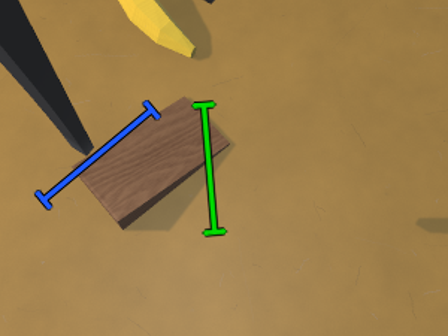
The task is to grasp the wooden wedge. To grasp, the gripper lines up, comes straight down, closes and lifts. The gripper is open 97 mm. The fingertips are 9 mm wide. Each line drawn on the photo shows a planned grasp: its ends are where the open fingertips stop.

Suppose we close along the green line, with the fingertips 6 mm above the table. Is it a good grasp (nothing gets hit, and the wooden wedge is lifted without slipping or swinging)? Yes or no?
No
